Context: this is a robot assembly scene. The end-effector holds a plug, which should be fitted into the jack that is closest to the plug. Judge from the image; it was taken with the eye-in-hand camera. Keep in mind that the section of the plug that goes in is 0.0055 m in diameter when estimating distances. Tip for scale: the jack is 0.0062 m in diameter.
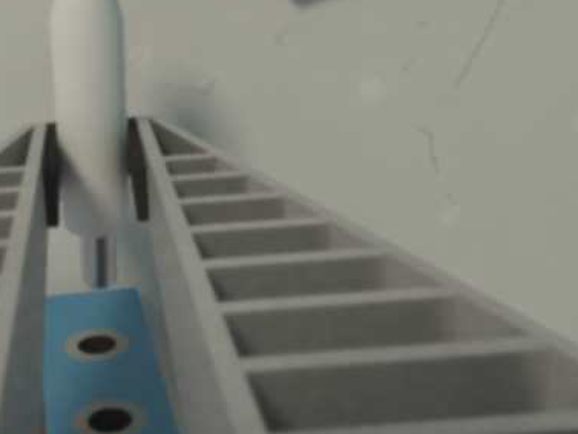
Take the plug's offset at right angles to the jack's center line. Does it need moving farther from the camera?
No.
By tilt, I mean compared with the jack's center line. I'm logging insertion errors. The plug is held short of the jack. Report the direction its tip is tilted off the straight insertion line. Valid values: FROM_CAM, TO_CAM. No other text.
FROM_CAM
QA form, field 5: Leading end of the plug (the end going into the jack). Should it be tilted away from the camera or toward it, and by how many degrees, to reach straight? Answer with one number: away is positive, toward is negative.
-8°
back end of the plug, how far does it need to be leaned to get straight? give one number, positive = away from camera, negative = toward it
+8°
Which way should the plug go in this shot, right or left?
It should go left.
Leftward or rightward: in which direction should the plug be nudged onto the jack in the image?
Leftward
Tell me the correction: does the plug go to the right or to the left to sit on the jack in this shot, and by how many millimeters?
To the left, 1.2 millimeters
